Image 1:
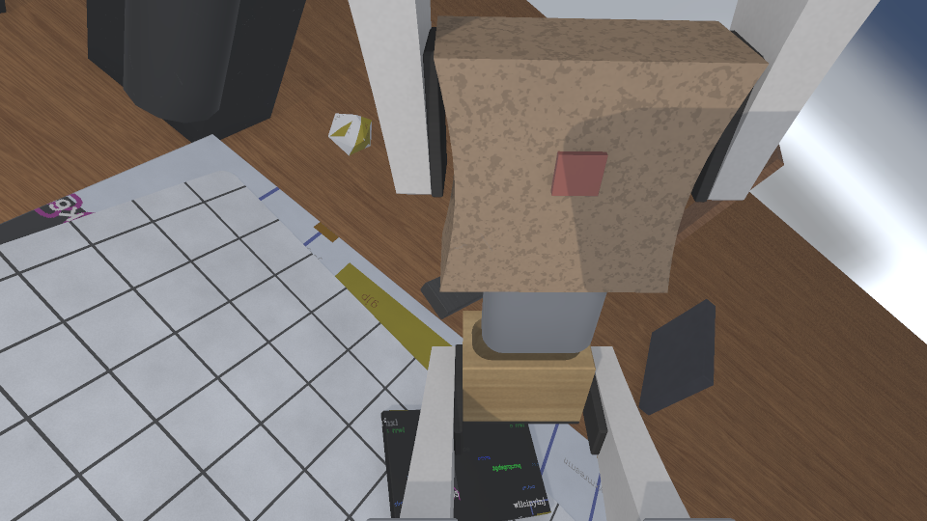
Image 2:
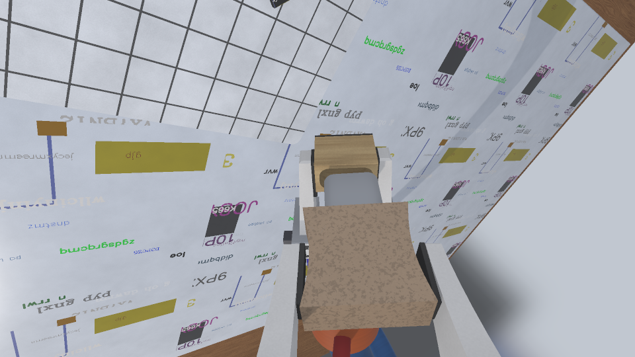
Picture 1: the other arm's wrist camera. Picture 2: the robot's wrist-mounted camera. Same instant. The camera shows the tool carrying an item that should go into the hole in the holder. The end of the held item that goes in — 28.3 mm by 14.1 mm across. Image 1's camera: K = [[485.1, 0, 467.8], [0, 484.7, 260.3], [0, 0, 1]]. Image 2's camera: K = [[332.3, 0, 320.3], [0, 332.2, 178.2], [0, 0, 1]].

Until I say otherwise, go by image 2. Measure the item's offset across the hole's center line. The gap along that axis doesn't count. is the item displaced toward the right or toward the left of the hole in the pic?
toward the right
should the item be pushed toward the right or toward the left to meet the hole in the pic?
toward the left
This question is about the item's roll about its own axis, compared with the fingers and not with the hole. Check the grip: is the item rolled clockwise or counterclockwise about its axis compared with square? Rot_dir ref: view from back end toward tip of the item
counterclockwise
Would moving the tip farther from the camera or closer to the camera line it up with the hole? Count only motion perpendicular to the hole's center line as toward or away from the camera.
closer
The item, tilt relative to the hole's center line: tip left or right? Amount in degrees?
left, 1°
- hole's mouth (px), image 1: [525, 337]
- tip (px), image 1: [535, 332]
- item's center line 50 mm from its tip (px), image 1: [565, 168]
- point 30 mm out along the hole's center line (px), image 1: [536, 254]
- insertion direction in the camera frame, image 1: [0.00, 0.73, 0.68]
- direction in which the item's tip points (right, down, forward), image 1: [-0.02, 0.73, 0.69]
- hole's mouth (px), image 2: [346, 178]
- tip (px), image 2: [350, 182]
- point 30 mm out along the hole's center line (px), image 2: [349, 220]
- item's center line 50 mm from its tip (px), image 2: [360, 261]
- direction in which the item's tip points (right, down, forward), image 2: [-0.02, -0.66, 0.75]
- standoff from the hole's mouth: 2.9 mm
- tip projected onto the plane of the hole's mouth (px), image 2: [350, 179]
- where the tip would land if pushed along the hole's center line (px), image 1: [534, 338]
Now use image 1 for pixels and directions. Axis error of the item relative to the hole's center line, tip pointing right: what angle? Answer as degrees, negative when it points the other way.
-1
